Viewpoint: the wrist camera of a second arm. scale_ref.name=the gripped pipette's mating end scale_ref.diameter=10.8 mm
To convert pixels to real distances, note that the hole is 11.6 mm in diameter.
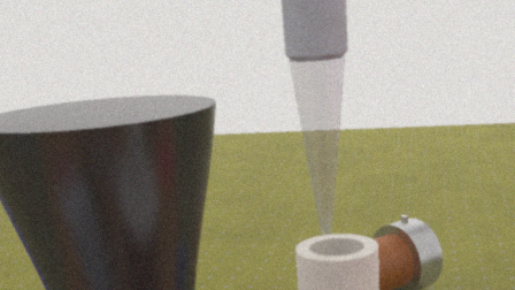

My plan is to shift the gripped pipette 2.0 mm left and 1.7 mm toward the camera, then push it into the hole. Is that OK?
Not yet. That move goes the wrong way. Tilt the gripped pipette's upper end 2° away from the camera, pivoting on its tip. Shift the gripped pipette 2.0 mm right and 1.7 mm toward the camera. Then guide it straight in.
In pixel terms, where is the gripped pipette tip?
(326, 232)
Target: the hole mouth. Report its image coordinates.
(336, 246)
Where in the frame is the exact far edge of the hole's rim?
(336, 238)
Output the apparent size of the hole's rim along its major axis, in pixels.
55 px
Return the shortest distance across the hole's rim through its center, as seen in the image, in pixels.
18 px
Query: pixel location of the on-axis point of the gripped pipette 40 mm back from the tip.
(315, 31)
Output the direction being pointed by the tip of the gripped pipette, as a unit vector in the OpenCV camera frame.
[0.08, 0.91, 0.40]
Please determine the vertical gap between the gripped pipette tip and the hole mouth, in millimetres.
2.6 mm
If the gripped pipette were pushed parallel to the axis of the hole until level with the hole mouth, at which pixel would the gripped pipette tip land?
(327, 244)
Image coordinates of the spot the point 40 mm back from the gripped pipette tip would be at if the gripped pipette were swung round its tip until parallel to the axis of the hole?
(316, 30)
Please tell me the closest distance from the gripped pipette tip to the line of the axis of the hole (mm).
2.6 mm
